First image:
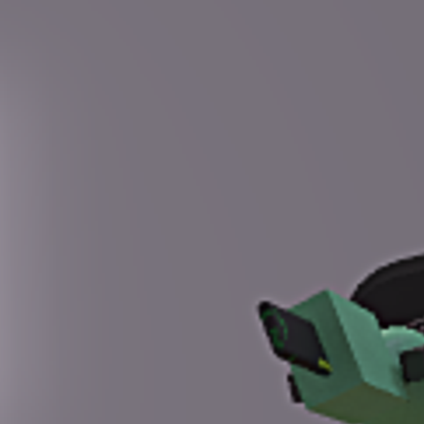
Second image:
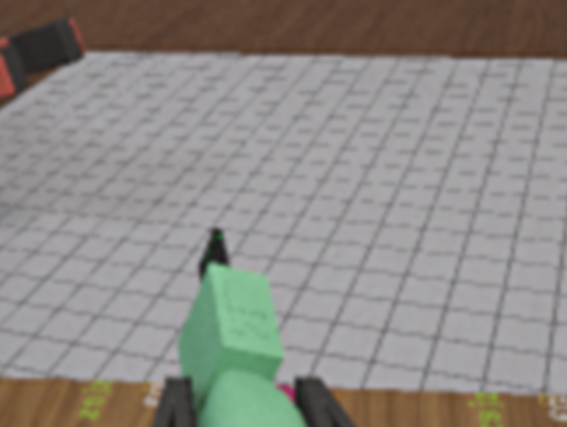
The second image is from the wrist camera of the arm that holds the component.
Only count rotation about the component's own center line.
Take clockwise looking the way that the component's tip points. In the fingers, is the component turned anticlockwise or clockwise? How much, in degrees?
17.5° clockwise
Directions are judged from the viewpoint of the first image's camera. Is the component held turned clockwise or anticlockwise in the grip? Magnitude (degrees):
17.5° anticlockwise
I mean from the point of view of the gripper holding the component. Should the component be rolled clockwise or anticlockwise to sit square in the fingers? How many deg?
17.5° anticlockwise
